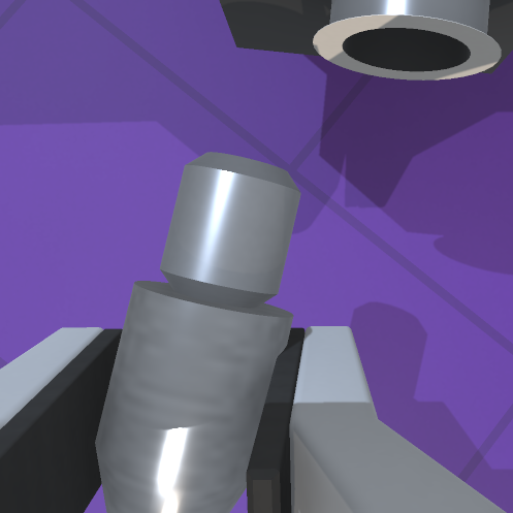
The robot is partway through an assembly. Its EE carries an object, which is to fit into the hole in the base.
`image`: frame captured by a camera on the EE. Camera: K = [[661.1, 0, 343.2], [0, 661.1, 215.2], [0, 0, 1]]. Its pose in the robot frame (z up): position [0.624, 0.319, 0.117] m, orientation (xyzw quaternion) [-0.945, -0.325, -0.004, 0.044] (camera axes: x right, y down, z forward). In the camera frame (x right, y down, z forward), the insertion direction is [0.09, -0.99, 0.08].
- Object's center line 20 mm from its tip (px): [201, 357]
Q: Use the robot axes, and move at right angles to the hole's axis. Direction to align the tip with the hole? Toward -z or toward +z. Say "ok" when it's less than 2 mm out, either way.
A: +z
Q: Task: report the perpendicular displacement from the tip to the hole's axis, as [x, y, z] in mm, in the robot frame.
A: [12.4, 7.9, 3.0]
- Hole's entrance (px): [405, 51]
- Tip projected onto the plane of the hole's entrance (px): [260, 46]
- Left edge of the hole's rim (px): [342, 44]
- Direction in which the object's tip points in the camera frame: [0.22, -0.97, 0.06]
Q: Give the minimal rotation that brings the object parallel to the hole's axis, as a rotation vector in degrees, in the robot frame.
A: [-1, -1, 7]
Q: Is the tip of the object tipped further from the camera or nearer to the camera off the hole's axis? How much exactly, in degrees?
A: 1° nearer
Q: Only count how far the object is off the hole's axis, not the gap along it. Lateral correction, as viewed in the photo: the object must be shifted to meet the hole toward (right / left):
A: Right
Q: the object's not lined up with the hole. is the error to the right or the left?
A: to the left
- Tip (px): [247, 163]
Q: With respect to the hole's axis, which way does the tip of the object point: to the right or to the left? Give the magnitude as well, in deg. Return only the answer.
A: 7° right
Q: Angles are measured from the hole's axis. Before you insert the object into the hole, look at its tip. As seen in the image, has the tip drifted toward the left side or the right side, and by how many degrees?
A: The right side, 7 degrees
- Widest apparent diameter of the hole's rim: 128 px
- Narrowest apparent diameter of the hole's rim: 44 px
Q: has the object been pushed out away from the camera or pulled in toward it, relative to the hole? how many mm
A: pushed out away from the camera, 3 mm
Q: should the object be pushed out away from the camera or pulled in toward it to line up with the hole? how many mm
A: pulled in toward the camera, 3 mm
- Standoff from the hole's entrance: 12 mm
